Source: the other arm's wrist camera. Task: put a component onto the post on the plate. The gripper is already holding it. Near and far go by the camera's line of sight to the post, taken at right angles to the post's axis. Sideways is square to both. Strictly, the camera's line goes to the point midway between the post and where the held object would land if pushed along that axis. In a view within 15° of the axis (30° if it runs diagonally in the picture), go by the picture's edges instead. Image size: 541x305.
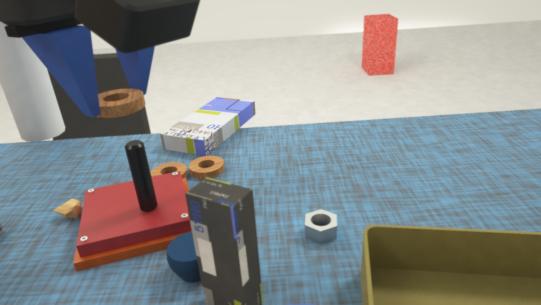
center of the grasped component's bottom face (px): (118, 108)
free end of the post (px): (133, 142)
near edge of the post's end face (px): (134, 145)
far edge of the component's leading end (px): (117, 100)
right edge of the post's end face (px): (140, 141)
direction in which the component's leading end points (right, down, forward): [0.06, 0.89, 0.46]
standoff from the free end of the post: 33 mm
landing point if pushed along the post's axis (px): (129, 148)
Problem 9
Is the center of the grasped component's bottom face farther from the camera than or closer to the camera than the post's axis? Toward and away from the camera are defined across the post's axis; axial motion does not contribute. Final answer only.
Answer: closer
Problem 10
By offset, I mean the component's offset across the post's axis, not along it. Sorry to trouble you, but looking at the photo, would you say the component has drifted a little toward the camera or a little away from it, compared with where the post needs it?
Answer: toward
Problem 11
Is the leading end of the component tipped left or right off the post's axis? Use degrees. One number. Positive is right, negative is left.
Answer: 0
